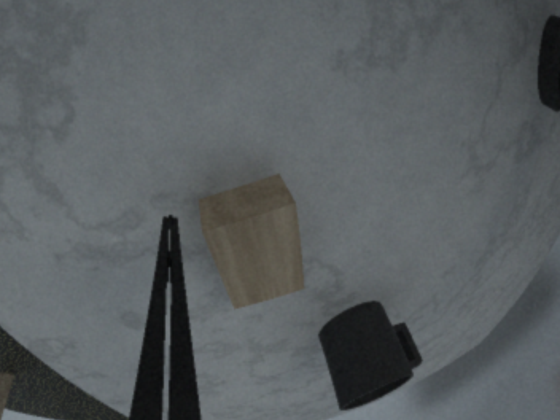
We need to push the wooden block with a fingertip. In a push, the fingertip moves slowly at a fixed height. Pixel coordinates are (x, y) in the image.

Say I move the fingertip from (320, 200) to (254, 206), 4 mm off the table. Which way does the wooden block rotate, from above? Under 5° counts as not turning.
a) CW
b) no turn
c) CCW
c
